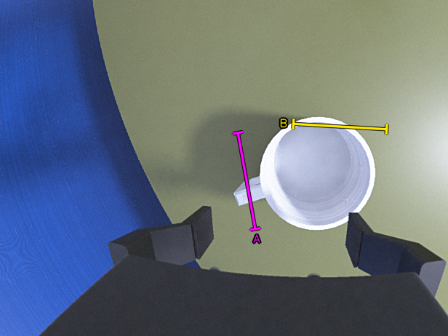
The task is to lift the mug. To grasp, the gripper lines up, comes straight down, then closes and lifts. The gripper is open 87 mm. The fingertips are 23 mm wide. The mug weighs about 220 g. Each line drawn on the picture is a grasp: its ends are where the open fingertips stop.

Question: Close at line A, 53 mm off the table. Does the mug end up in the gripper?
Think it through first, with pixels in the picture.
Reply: Open fingertips: (237, 132) and (255, 229)
Way in: clear.
The fingers overlap it by 11 mm from their tips.
Width at the pads: 13 mm
Once gripped, the pads press on it head-on.
Weight: about 220 g
Center of mass: (308, 167), 57 mm horizontally from the middle of where it's gripped
The pads can hold that.
Answer: Yes
